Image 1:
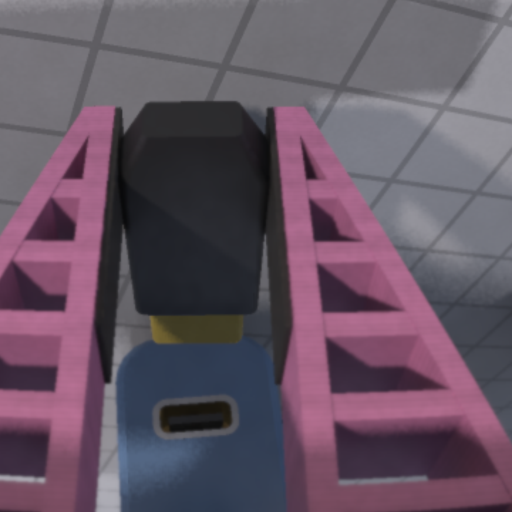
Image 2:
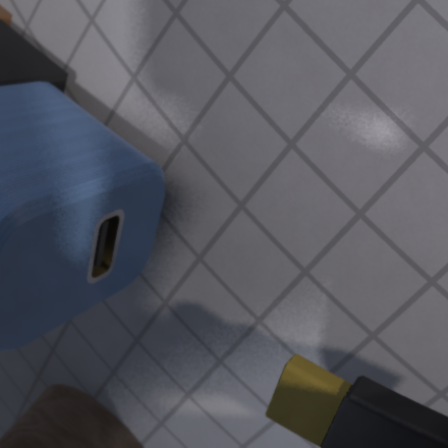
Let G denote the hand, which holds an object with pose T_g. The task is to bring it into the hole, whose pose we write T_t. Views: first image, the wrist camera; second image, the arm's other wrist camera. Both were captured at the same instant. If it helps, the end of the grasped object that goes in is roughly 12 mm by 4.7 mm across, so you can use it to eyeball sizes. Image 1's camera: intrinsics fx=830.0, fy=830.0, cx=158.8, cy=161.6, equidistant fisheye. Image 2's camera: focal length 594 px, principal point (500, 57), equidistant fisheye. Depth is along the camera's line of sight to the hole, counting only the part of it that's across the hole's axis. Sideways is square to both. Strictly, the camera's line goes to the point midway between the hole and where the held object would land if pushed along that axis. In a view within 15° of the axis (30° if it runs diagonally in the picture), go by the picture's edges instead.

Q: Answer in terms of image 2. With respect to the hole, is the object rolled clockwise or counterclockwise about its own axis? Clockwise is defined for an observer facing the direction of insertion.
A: clockwise

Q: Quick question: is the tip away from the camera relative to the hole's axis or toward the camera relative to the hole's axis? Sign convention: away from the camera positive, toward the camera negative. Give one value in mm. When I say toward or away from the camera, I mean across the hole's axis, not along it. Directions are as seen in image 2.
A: -2

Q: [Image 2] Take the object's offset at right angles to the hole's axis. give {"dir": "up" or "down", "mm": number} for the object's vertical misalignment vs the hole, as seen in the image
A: {"dir": "down", "mm": 2}

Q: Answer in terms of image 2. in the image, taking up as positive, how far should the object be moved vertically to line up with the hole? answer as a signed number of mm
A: +2 mm
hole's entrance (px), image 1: (195, 417)
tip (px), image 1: (197, 329)
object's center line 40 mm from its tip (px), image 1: (192, 128)
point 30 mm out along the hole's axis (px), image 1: (193, 338)
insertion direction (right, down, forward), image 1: [0.05, 0.64, 0.76]
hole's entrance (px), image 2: (105, 247)
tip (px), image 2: (279, 385)
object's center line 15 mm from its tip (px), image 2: (367, 432)
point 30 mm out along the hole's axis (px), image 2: (242, 345)
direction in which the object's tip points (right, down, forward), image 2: [-0.90, -0.43, 0.09]
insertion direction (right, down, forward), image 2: [-0.90, -0.43, 0.09]
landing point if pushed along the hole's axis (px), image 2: (93, 254)
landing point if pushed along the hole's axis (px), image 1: (199, 432)

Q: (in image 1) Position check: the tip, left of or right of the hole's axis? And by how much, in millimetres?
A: right, 1 mm
